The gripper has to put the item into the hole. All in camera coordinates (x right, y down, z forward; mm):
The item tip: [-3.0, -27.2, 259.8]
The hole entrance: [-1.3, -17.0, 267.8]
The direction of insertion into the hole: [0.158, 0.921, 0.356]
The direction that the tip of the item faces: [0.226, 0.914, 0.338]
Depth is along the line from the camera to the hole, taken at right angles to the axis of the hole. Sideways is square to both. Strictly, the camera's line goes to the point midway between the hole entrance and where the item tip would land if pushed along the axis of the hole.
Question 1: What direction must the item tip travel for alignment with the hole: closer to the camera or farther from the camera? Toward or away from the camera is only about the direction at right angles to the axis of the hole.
farther

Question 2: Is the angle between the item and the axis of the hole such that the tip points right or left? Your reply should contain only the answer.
right

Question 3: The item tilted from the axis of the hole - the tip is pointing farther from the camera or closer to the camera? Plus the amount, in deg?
closer, 1°
